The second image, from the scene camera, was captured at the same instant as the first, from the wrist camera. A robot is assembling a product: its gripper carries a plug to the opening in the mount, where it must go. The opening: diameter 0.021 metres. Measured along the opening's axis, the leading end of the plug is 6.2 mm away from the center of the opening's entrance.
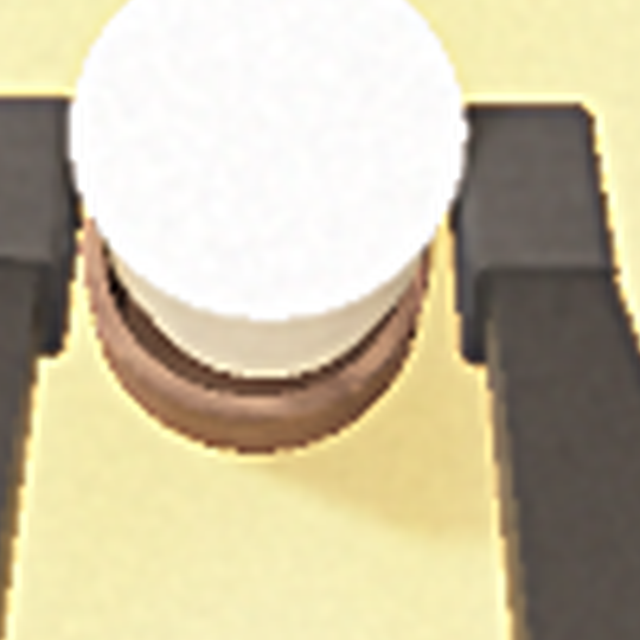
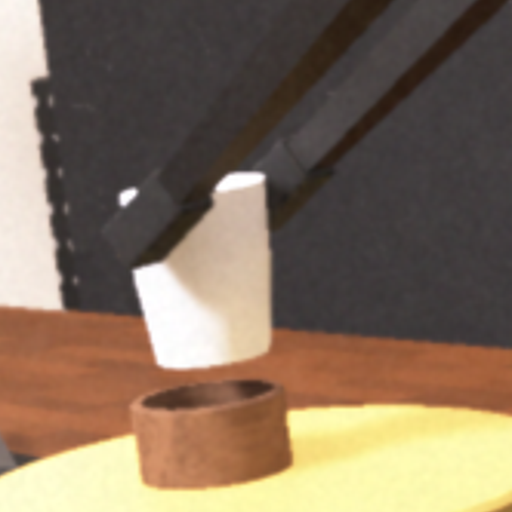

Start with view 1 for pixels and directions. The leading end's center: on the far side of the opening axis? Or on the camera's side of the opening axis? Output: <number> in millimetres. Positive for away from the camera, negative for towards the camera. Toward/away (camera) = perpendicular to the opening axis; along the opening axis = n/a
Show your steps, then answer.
View 1: leading end at [265, 252], opening at [256, 249]
View 2: leading end at [213, 355], opening at [206, 394]
Let g be the gap along the axis, d the offset away from view 1's camera, and s the offset to the right in view 1
s ≈ 0.6 mm
In view 1 it looks -0.2 mm out along the axis: 0.27 g + 0.96 d - 0.01 s = -0.2
In view 2 it looks 5.9 mm out along the axis: 0.98 g + 0.12 d + 0.14 s = 5.9
Solving: g = 6.2 mm, d = -1.9 mm
Final answer: -1.9

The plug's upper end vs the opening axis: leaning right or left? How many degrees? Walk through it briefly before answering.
Leading end at [265, 252]
20 mm back along its center line: [267, 162]
If it were straight, that would be at [267, 162]
The difference has a component of 0.0 px left
At about 17.07 px/mm, that's 0.0 / 17.07 = 0.0 mm
Its upper end leans asin(0.0 / 20) = 0° that way
Final answer: 0°
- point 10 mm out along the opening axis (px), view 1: [256, 208]
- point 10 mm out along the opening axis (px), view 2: [198, 332]
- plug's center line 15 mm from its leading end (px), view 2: [201, 260]
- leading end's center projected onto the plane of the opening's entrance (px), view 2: [218, 394]
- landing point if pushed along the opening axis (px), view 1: [264, 275]

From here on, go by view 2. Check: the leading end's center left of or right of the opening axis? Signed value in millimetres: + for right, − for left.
1.8

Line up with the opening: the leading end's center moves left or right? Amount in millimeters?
left, 1.8 mm
